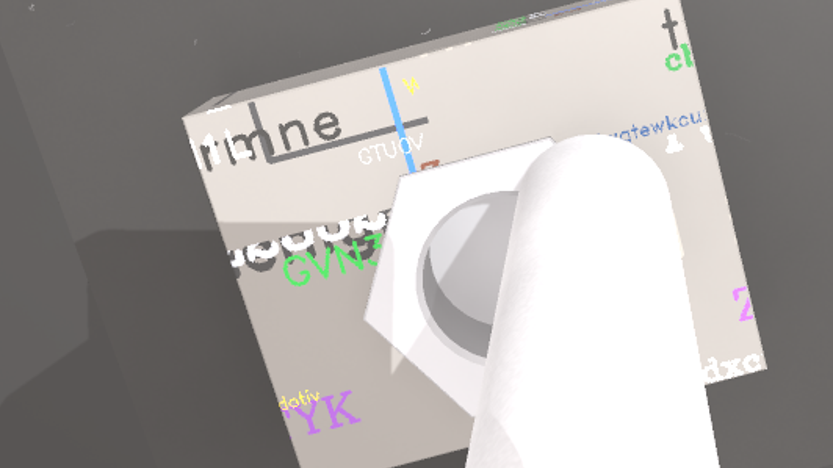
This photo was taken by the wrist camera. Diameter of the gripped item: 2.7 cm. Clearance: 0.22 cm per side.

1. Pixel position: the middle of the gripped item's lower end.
(593, 207)
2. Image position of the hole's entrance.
(509, 281)
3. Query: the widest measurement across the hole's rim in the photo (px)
175 px
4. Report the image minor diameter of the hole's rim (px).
165 px
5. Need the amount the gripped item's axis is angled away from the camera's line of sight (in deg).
20.7°
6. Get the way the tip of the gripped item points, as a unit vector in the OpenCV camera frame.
[0.01, -0.29, 0.96]
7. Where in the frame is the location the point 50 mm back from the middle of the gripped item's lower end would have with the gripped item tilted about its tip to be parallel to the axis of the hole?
(618, 308)
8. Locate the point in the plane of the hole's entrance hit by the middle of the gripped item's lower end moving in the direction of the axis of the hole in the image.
(593, 205)
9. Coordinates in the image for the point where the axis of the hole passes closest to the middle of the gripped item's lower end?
(509, 284)
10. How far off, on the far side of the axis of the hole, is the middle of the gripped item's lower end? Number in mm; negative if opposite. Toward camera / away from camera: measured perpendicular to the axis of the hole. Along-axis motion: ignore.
-12.7
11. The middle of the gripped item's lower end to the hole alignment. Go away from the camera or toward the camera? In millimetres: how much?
away, 12.7 mm
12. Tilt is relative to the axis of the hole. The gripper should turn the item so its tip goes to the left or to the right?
So the tip goes to the left.
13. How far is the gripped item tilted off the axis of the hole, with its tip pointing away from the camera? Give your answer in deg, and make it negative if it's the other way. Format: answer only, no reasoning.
-4.9
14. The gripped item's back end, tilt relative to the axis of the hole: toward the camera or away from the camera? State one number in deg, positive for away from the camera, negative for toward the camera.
4.9
